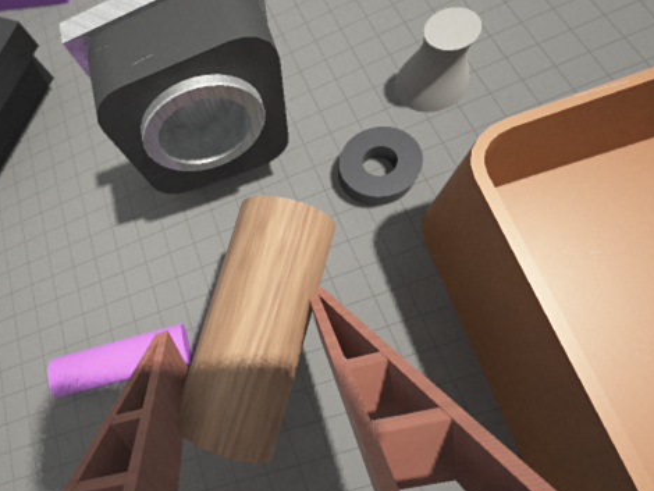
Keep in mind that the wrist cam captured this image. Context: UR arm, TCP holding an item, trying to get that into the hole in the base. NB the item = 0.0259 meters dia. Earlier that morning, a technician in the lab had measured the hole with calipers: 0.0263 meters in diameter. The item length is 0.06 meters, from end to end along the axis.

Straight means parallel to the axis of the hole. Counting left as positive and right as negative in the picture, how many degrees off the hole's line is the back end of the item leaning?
32°
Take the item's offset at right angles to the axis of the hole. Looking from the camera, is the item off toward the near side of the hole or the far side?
Far side
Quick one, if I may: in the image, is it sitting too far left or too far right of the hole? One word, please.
right
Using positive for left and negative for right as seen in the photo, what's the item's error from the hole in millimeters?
-15 mm
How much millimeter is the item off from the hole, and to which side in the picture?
15 mm to the right
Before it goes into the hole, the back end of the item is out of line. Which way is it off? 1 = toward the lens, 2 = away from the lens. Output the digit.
2
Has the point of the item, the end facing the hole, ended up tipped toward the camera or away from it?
Toward the camera
